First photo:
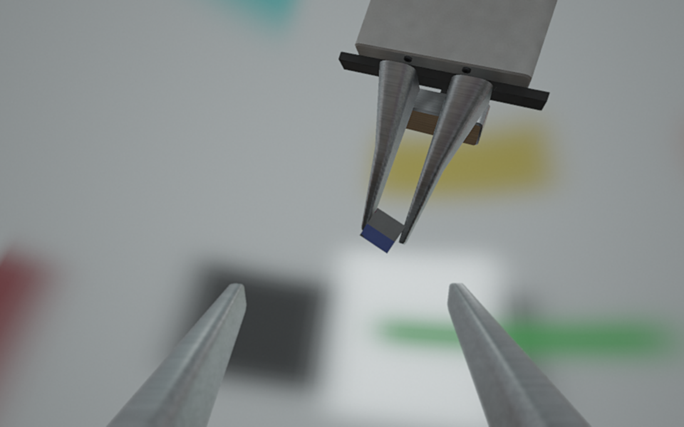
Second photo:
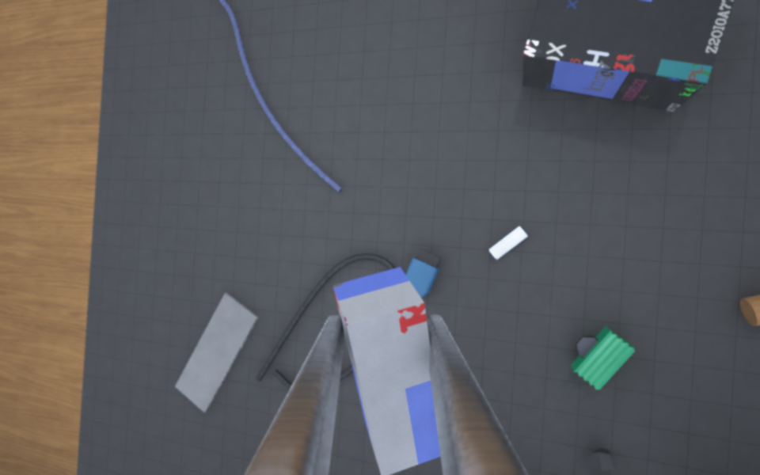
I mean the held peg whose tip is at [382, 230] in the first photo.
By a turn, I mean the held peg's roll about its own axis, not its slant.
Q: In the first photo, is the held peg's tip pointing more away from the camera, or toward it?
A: Toward
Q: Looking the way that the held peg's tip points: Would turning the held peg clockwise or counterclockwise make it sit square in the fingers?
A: Clockwise
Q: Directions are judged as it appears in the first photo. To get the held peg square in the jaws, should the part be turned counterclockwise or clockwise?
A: Counterclockwise
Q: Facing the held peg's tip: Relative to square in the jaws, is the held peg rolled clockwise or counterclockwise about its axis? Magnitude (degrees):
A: Clockwise, 15.5°
